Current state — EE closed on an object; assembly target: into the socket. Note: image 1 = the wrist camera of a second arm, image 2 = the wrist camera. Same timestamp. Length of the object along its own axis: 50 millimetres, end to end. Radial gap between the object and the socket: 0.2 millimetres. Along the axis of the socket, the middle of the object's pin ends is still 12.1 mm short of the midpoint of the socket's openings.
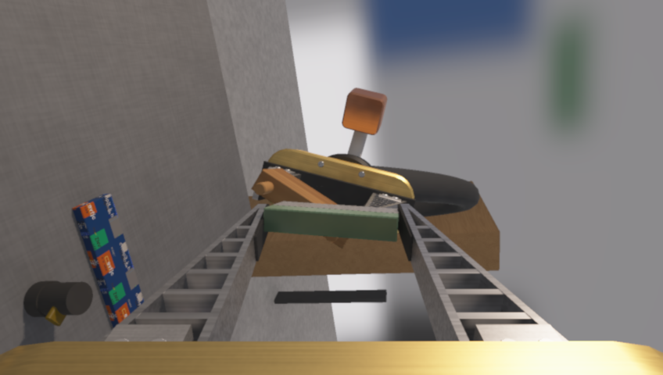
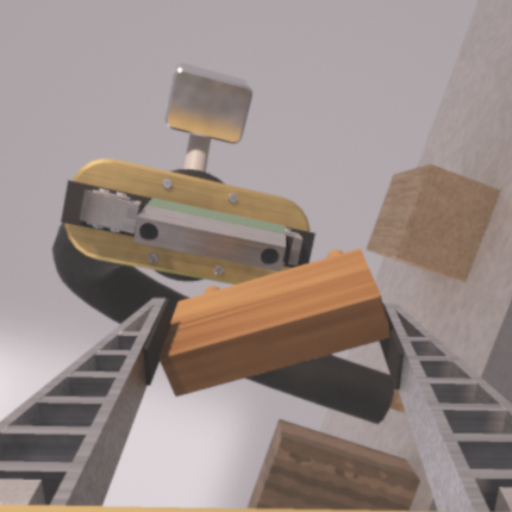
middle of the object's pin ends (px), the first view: (295, 212)
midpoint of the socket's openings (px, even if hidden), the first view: (338, 215)
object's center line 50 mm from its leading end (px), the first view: (315, 201)
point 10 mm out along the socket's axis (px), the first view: (341, 212)
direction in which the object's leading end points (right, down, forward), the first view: [-0.15, 0.08, -0.99]
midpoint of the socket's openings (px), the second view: (209, 244)
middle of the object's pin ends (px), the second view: (274, 275)
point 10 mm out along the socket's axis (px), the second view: (206, 254)
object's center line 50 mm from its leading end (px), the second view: (274, 347)
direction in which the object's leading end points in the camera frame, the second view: [-0.01, -0.38, 0.92]
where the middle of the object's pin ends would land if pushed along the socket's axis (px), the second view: (274, 263)
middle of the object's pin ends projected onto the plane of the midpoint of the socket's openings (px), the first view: (288, 215)
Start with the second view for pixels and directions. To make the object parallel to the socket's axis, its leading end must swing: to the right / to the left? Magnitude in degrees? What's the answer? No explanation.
right, 1 degree
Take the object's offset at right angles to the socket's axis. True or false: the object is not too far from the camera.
False
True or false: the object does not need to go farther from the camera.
True
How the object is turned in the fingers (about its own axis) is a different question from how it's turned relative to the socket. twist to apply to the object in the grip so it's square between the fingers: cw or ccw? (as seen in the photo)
cw
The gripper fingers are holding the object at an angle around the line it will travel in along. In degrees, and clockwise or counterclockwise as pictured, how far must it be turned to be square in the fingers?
18 degrees, clockwise
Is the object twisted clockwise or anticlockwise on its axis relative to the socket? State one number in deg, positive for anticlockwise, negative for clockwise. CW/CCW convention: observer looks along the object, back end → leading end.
+29
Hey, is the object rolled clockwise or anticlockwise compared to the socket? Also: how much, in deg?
anticlockwise, 29 degrees
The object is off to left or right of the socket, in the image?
Right
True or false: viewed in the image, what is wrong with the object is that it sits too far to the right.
True
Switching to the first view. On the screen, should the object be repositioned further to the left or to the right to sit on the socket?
It should be repositioned further to the right.
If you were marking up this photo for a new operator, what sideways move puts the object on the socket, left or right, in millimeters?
Right, 23 mm
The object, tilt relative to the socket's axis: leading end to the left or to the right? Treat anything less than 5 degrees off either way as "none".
none
